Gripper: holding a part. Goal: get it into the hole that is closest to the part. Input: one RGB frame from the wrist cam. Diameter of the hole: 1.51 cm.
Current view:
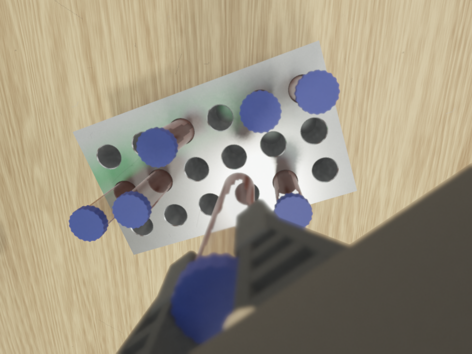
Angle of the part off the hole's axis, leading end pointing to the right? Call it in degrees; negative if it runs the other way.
-1
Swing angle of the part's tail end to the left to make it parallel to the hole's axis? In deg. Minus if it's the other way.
1
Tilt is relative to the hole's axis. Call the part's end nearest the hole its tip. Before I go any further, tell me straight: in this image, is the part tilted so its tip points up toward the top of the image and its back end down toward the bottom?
No
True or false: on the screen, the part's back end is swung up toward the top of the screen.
True
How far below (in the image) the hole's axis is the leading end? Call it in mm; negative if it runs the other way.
2
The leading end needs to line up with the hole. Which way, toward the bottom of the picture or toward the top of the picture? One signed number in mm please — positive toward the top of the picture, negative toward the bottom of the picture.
2
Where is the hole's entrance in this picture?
(234, 157)
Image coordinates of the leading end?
(238, 186)
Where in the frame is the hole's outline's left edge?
(221, 157)
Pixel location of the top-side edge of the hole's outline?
(234, 145)
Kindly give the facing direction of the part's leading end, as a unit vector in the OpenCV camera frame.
[0.05, -0.24, 0.97]
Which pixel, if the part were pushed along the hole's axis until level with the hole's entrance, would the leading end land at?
(244, 160)
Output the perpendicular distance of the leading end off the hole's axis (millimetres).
6
